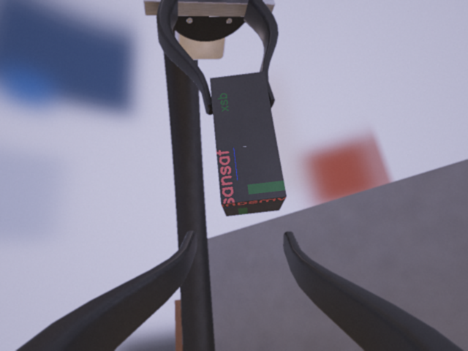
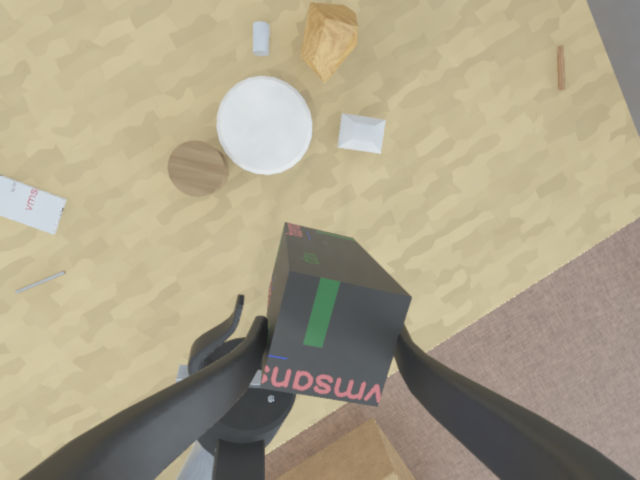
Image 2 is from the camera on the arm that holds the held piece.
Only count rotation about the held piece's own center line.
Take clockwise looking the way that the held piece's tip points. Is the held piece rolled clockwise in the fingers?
yes
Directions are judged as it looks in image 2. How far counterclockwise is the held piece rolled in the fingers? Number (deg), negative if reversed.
-15
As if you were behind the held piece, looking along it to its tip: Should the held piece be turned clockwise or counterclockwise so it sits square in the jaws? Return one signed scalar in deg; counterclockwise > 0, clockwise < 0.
+15
